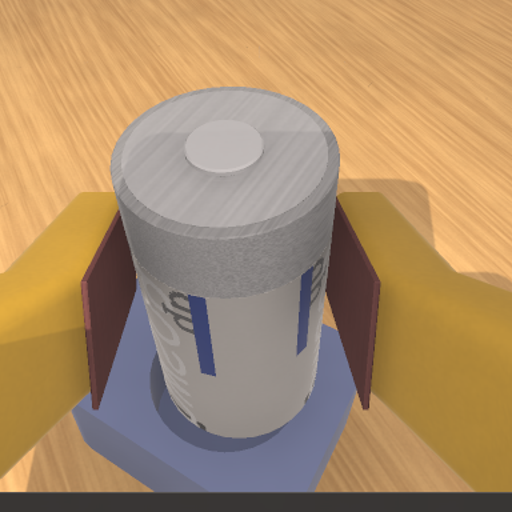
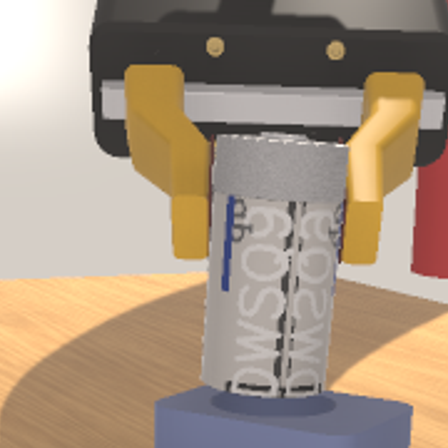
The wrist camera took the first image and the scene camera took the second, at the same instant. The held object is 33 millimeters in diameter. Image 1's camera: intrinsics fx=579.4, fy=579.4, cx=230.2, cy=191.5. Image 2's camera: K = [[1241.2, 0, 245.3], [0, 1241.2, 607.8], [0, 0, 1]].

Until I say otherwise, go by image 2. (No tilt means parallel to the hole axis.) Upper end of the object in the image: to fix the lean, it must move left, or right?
left
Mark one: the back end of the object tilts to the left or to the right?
right
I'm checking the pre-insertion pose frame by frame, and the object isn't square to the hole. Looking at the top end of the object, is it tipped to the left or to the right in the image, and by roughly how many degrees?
To the right, about 3°
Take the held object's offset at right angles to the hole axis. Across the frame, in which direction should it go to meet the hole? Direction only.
right
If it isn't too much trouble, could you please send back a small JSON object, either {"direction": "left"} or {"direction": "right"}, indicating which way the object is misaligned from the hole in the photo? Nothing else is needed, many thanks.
{"direction": "left"}
